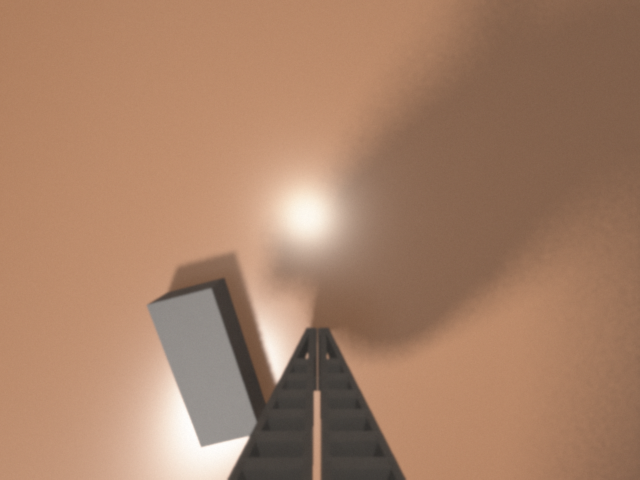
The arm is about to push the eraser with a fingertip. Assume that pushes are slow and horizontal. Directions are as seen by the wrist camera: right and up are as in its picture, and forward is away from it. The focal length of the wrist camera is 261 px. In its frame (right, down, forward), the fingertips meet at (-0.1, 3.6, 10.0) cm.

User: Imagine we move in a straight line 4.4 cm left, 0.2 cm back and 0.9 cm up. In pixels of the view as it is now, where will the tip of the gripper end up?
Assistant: (200, 311)

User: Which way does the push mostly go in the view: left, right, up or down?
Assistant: left

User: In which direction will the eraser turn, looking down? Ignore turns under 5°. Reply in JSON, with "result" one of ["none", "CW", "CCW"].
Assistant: {"result": "CCW"}

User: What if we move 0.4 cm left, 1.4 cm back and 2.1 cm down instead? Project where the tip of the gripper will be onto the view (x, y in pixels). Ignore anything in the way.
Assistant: (306, 414)

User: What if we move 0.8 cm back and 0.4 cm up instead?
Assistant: (317, 330)

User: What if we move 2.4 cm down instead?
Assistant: (318, 397)

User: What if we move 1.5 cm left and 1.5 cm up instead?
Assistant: (277, 294)
